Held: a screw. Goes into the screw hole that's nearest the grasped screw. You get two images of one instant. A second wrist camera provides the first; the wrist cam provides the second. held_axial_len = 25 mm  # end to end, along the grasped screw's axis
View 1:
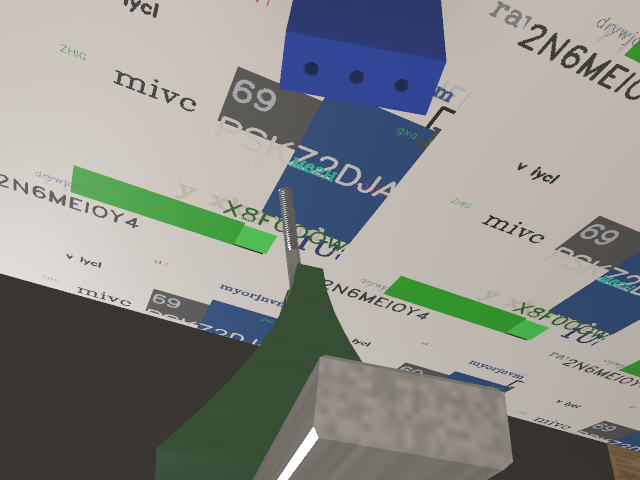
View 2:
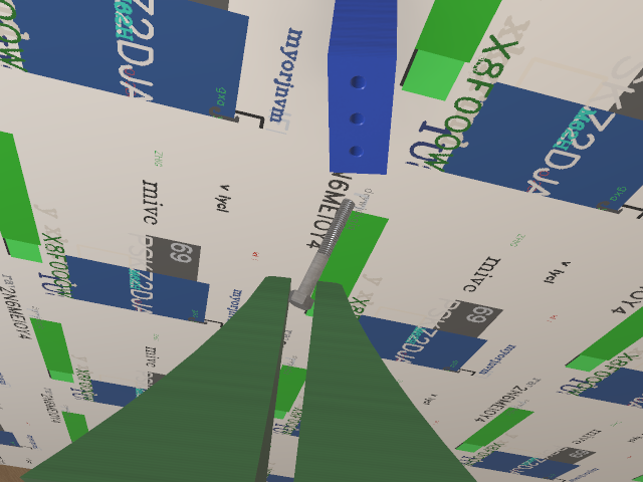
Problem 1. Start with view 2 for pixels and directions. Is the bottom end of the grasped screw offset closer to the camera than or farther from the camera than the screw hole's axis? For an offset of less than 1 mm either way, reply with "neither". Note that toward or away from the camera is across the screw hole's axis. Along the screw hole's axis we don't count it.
closer

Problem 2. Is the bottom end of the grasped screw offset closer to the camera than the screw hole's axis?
yes

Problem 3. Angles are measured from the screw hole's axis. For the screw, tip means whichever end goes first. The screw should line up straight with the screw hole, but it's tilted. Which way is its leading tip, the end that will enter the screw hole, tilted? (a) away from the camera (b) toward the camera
b
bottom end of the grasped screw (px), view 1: (285, 189)
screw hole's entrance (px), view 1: (311, 69)
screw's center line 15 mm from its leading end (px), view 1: (293, 256)
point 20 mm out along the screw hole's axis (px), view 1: (303, 117)
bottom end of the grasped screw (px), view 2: (349, 202)
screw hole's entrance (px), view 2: (358, 82)
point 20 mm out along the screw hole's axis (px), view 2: (354, 132)
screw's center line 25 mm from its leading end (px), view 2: (299, 303)
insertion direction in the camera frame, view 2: [0.09, -0.78, 0.62]
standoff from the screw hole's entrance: 44.7 mm
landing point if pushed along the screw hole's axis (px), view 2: (358, 78)
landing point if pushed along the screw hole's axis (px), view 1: (306, 67)
